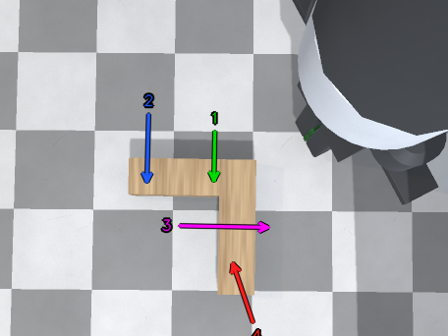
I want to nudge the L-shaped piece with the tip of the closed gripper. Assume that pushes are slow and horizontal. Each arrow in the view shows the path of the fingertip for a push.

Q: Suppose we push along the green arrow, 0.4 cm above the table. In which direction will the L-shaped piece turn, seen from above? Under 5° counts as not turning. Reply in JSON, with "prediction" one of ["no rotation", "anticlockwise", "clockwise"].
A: {"prediction": "no rotation"}

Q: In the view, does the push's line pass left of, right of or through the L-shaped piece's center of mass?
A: Through it

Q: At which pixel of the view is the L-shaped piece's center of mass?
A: [211, 206]

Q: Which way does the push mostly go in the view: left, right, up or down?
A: down

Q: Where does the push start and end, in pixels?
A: From [214, 131] to [213, 180]
